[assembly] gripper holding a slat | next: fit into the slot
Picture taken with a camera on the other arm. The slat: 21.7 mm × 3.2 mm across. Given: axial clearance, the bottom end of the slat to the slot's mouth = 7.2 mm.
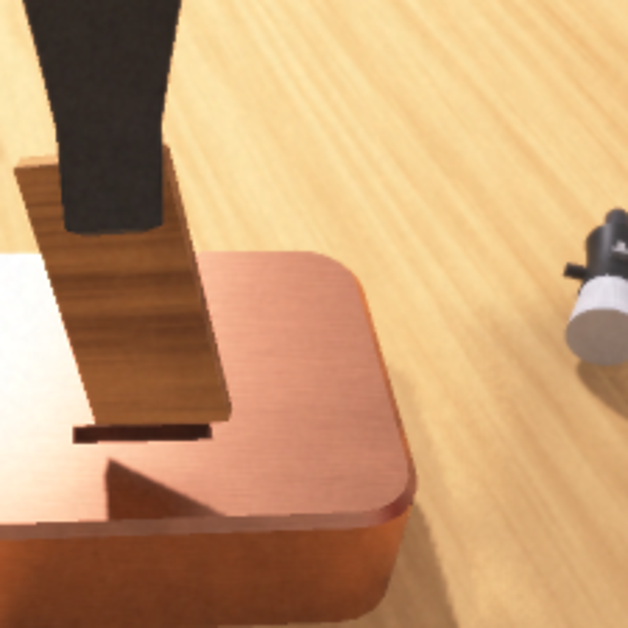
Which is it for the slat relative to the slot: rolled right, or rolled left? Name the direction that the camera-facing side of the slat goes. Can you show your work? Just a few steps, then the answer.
Across its lower end, its midline runs from (98, 418) to (230, 416)
Matched to the slot, that would run from (95, 432) to (231, 402)
So it's rolled about 17° left
Answer: Left
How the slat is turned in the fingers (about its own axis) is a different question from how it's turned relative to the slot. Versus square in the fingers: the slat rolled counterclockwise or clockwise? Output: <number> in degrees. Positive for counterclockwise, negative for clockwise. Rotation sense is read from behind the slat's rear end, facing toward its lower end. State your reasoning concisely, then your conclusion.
Across its lower end, its midline runs from (98, 418) to (230, 416)
Square in the fingers, that would run from (95, 431) to (231, 403)
So it's rolled about 16° clockwise
Answer: -16
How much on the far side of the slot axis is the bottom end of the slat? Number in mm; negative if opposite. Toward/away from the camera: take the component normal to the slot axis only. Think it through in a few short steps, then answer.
Lower end at (163, 417), slot at (142, 432)
Gap along the axis ≈ 7.2 mm
Pushed straight in, it lands at (161, 448)
Its miss has a component of 14.6 px toward the camera
Scale that way ≈ 4.65 px/mm
Offset = 14.6 / 4.65 = 3.1 mm
Answer: -3.1
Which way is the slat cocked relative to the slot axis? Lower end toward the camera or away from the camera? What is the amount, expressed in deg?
Toward, 8°
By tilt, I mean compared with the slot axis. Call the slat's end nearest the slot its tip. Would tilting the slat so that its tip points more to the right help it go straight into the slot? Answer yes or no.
no
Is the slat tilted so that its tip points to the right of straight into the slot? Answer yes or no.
yes
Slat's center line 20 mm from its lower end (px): (133, 313)
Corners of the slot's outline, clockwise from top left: (73, 426), (209, 422), (211, 438), (74, 442)
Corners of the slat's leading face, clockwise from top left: (101, 412), (232, 409), (228, 422), (95, 425)
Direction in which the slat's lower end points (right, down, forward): [0.22, 0.79, 0.57]
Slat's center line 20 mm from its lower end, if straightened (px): (170, 323)
